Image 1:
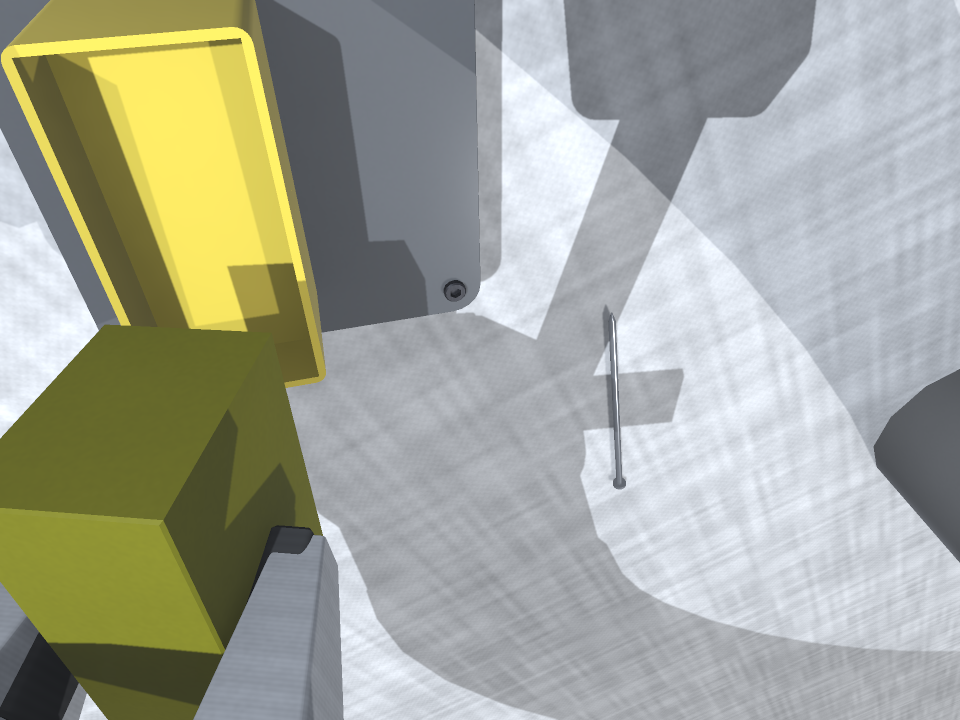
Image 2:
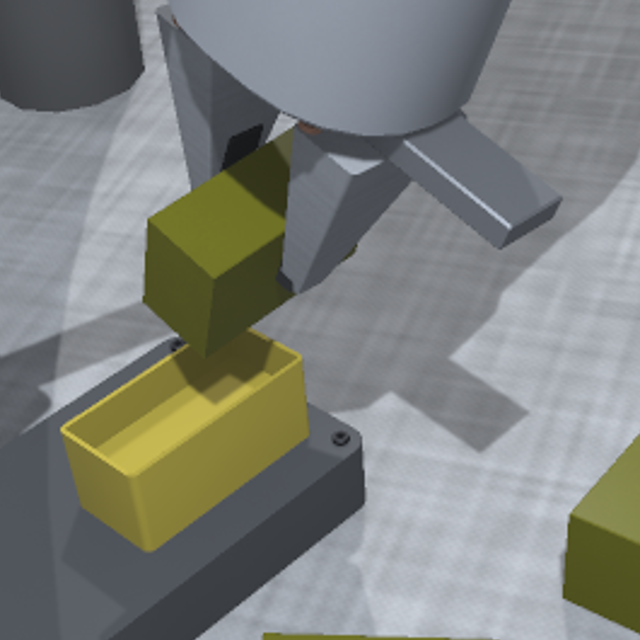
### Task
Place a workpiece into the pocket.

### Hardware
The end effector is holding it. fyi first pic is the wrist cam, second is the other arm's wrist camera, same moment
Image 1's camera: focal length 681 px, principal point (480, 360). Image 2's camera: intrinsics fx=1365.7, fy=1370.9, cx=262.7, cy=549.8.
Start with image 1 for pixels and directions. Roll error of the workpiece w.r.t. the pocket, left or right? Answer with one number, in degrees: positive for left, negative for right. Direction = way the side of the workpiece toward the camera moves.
-0.3

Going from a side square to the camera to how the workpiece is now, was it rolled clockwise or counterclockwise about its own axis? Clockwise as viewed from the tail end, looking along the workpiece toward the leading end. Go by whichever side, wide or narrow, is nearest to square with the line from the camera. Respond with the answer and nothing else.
Counterclockwise

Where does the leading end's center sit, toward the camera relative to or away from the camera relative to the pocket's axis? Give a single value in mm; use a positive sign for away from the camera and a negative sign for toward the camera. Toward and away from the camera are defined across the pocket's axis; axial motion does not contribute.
23.7

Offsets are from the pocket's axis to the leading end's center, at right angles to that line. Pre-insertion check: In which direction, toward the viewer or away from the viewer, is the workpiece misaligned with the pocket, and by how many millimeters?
Away from the viewer, 23.7 mm

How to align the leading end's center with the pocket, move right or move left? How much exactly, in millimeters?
Left, 7.2 mm

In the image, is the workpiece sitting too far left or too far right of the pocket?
Right
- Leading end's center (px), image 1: (237, 467)
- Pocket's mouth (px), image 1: (197, 249)
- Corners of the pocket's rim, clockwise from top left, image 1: (11, 57), (240, 38), (319, 376), (165, 403)
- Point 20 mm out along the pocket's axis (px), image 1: (185, 338)
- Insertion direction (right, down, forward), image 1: [-0.24, -0.63, 0.74]
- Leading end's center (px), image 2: (251, 278)
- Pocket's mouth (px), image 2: (183, 392)
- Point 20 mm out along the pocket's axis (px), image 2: (170, 322)
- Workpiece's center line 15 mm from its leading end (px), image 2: (258, 234)
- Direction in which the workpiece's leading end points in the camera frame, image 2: [-0.11, 0.48, 0.87]
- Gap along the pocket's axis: 18.3 mm
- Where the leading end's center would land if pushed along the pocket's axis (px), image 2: (259, 341)
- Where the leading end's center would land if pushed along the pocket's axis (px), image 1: (239, 383)
